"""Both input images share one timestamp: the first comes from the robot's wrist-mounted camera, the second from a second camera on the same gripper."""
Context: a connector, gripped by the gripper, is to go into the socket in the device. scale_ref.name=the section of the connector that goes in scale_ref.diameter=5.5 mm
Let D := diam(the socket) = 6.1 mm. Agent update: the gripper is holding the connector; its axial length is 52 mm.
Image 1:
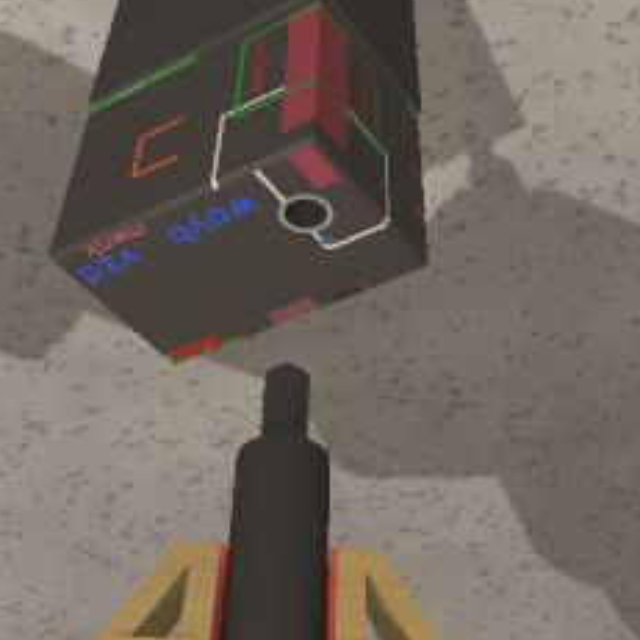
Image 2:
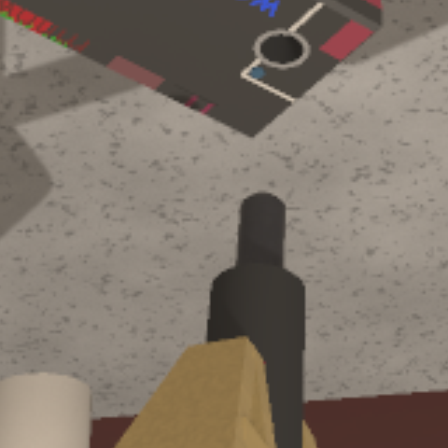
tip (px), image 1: (287, 373)
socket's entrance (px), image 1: (305, 213)
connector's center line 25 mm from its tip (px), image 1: (276, 592)
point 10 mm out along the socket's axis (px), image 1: (302, 272)
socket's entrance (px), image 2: (281, 49)
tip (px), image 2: (263, 201)
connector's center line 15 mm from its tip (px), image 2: (256, 326)
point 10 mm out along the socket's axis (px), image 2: (278, 108)
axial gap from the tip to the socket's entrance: 24.3 mm
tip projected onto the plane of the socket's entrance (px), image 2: (272, 44)
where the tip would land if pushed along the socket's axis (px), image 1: (296, 217)

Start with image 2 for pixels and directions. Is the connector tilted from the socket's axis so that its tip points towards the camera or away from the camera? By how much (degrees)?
0 degrees

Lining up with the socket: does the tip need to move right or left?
right

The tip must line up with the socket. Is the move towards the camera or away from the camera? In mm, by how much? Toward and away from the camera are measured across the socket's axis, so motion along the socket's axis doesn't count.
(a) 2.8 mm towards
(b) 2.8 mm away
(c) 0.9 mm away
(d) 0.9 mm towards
c

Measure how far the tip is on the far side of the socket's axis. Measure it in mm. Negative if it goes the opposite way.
-0.9
